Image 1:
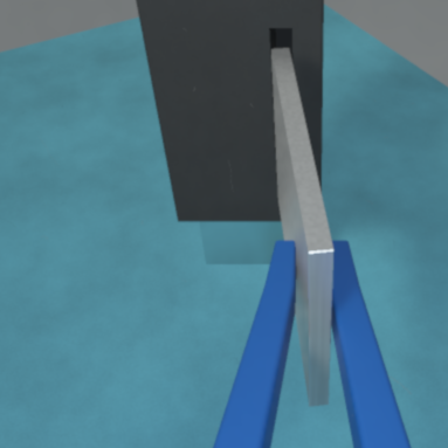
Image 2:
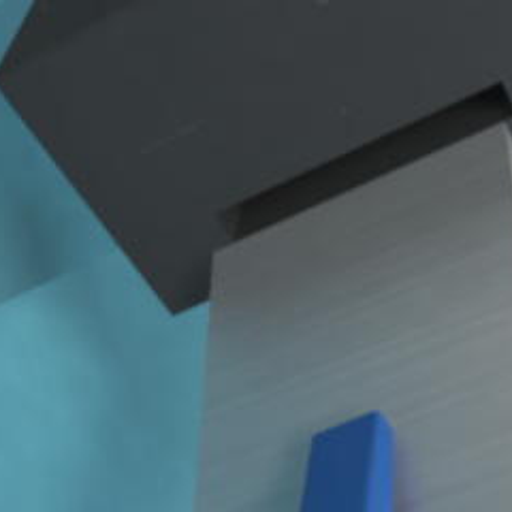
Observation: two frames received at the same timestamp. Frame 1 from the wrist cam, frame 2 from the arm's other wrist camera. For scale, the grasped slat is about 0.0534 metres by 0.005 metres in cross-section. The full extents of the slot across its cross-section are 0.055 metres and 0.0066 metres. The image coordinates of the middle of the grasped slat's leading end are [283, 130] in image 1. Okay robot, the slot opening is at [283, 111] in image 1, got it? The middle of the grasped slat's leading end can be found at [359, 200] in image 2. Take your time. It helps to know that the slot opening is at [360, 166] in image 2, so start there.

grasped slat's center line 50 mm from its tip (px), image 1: [302, 240]
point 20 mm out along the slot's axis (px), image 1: [281, 148]
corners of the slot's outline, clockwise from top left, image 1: [269, 27], [292, 27], [295, 180], [276, 180]
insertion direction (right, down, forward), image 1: [0.00, -0.72, 0.70]
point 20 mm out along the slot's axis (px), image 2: [355, 230]
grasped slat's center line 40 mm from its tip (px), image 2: [365, 374]
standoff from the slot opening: 11 mm
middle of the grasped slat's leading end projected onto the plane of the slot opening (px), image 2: [361, 166]
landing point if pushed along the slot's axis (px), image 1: [284, 111]

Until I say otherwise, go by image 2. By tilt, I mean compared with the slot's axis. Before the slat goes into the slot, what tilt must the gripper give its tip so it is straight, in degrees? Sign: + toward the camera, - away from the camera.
-6°

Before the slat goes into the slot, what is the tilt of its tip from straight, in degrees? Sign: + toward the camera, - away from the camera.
+6°

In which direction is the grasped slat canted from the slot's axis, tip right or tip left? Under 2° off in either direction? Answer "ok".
left

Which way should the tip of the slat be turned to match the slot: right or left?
Right

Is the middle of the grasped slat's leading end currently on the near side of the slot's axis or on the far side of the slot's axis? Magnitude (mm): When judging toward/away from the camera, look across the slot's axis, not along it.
0 mm
